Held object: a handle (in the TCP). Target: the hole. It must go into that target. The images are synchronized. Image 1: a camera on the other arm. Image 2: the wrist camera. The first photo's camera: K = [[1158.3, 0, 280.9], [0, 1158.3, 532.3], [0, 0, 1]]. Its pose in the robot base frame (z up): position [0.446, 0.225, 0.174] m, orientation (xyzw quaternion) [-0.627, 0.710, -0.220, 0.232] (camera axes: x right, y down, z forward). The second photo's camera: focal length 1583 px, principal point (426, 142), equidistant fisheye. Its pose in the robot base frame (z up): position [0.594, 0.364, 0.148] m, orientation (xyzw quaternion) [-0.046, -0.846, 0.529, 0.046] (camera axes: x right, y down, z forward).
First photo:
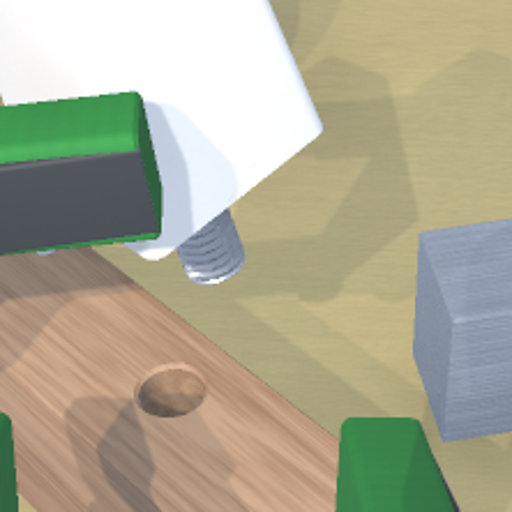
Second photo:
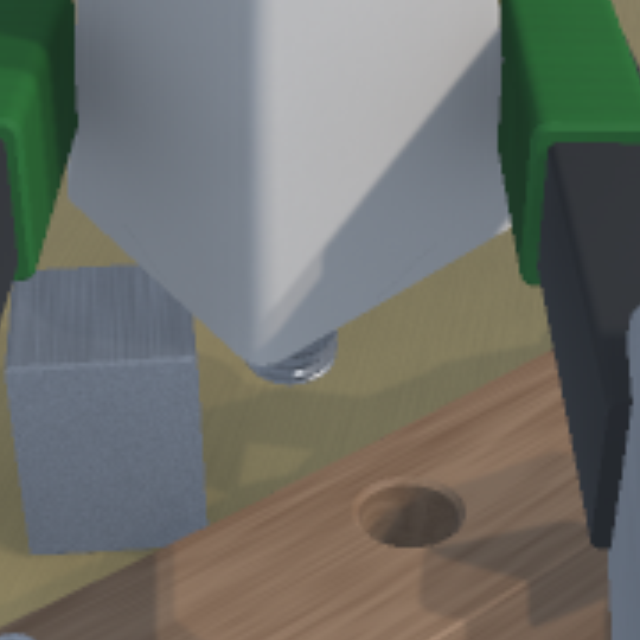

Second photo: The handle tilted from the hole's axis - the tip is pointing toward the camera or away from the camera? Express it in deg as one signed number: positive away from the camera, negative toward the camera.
+12
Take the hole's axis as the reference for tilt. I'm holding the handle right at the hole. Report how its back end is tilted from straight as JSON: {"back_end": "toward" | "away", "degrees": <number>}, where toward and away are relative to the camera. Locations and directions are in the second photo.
{"back_end": "toward", "degrees": 12}
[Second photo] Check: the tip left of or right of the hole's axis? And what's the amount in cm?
1.24 cm left
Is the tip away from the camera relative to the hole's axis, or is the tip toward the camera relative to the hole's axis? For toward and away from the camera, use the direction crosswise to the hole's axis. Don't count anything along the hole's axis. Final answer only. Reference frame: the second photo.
away
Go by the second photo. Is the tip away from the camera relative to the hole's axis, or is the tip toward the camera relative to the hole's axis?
away
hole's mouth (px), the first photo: (171, 389)
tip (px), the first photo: (216, 264)
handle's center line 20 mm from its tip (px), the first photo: (174, 157)
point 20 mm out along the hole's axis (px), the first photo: (153, 292)
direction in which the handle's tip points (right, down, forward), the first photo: [0.25, 0.58, 0.78]
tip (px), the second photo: (290, 353)
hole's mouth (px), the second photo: (408, 511)
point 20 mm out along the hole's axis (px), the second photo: (413, 352)
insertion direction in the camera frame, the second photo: [-0.03, 0.90, 0.44]
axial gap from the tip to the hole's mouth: 1.43 cm
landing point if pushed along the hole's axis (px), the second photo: (292, 462)
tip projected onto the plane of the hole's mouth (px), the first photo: (224, 332)
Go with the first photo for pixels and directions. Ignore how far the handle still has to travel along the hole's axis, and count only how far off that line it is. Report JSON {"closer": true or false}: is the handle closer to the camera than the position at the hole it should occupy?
{"closer": false}
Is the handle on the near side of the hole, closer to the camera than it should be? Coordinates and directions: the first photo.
No
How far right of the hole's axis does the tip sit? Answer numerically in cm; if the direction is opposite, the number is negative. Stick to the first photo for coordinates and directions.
+0.98
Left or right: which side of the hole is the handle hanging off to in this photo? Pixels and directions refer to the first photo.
right
